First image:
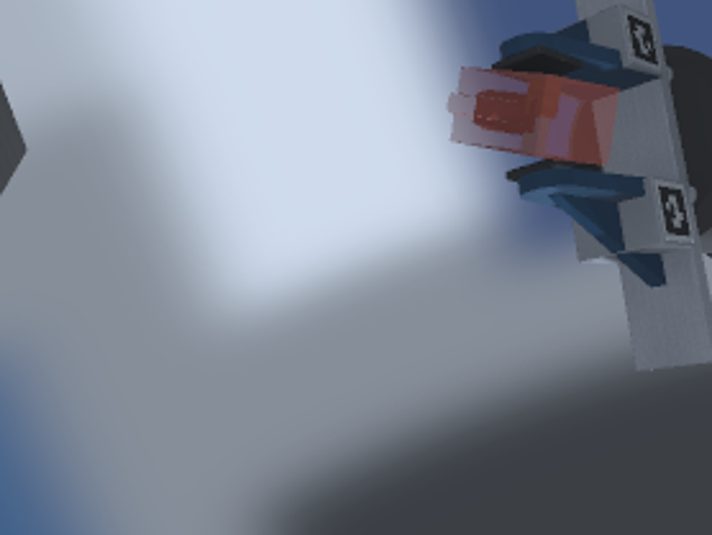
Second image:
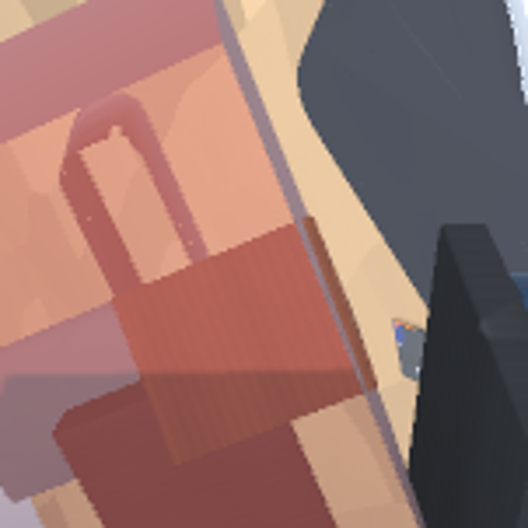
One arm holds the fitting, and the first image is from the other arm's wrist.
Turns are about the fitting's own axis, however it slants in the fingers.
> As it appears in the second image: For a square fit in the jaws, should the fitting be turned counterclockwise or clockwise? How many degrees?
Clockwise, 23 degrees
